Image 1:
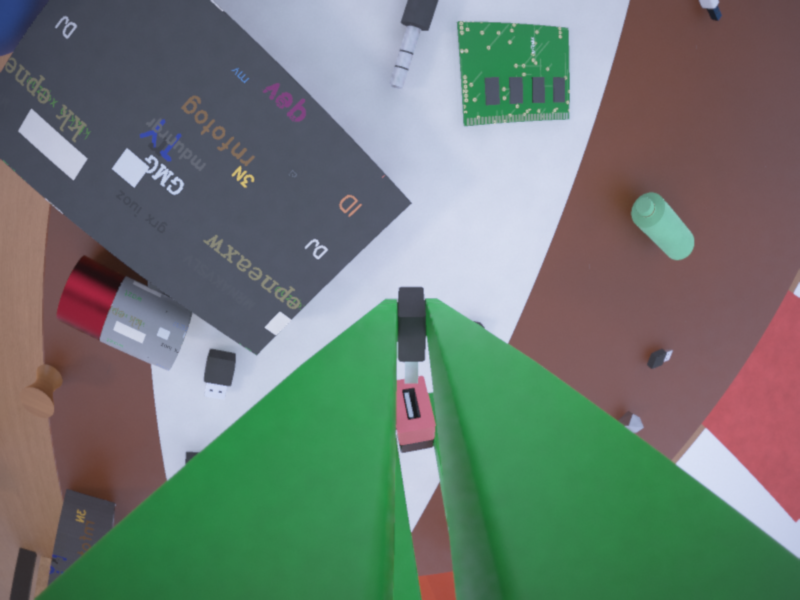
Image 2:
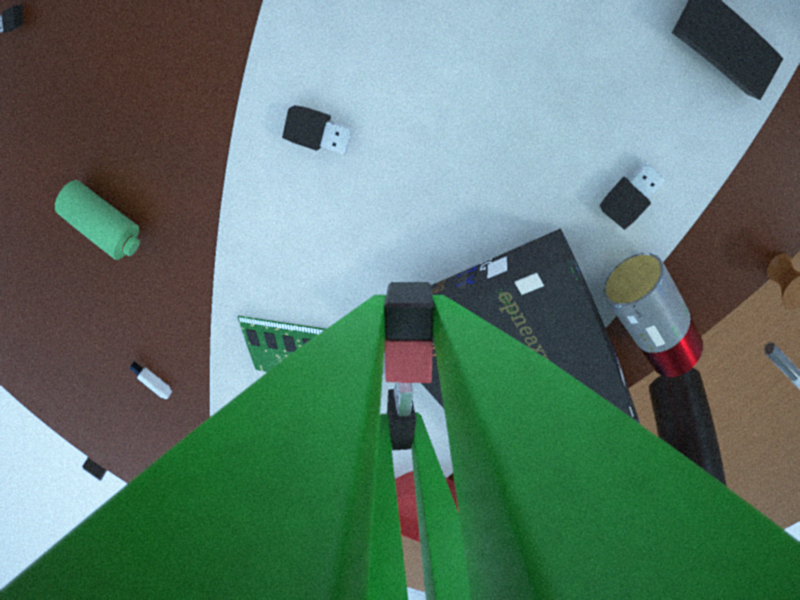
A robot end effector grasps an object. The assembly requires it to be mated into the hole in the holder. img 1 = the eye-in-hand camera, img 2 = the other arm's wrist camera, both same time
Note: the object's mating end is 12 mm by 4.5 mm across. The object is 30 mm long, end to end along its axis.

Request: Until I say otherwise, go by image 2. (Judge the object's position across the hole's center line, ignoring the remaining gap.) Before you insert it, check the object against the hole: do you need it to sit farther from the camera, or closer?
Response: Closer

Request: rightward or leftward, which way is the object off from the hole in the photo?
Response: leftward

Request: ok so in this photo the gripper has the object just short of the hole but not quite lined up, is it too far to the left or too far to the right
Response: too far to the left

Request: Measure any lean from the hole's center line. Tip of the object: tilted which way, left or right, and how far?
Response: 4° to the right

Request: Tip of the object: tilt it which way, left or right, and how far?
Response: 4° to the left

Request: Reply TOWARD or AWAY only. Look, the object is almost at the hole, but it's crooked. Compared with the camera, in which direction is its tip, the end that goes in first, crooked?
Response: TOWARD

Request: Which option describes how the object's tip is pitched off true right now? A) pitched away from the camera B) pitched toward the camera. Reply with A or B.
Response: B

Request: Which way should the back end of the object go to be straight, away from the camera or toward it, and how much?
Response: Toward the camera, 14 degrees.
